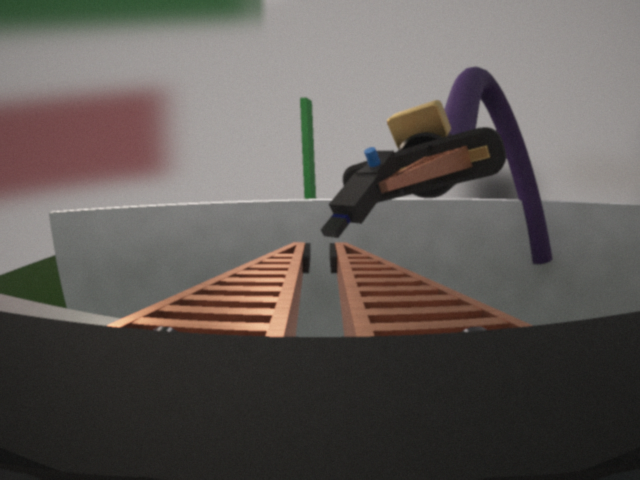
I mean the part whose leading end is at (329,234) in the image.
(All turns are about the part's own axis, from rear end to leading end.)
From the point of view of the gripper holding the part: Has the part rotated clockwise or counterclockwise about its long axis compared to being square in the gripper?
counterclockwise
